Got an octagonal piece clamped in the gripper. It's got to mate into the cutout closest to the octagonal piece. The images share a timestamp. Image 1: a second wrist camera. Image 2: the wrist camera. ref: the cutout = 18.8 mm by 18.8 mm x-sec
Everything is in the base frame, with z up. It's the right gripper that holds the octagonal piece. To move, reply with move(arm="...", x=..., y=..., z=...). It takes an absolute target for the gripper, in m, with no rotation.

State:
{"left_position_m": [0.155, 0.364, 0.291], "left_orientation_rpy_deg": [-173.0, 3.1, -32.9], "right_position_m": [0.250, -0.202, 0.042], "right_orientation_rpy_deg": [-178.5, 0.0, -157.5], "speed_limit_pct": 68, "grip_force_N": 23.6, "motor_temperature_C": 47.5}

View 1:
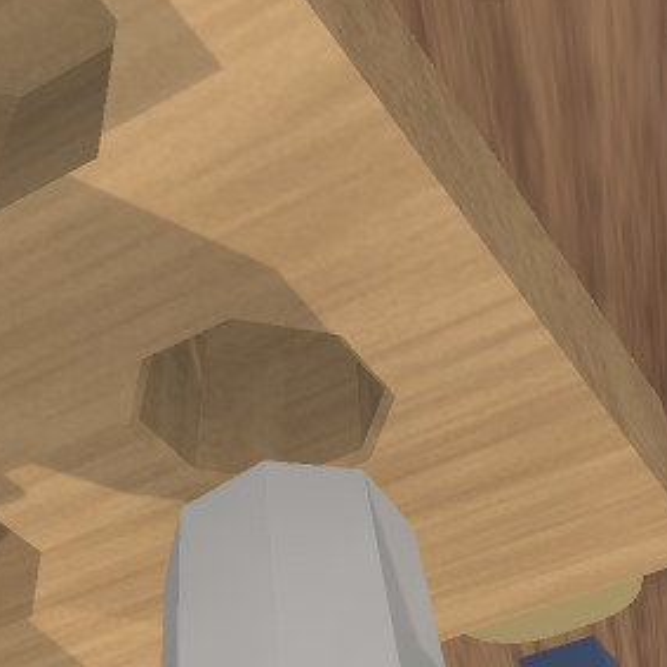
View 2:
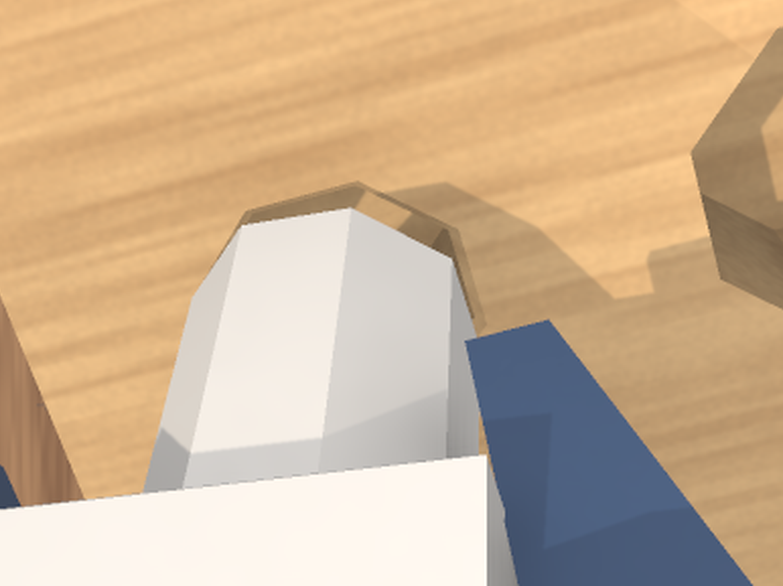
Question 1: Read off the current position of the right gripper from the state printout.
[0.250, -0.202, 0.042]

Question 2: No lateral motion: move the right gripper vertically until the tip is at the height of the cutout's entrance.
move(arm="right", x=0.250, y=-0.202, z=0.033)

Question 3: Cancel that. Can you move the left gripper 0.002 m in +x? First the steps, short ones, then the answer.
Now at [0.155, 0.364, 0.291]
Move by [0.002, 0.000, 0.000]
x: 0.155 + 0.002 = 0.157
y: 0.364 + 0.000 = 0.364
z: 0.291 + 0.000 = 0.291
Answer: move(arm="left", x=0.157, y=0.364, z=0.291)
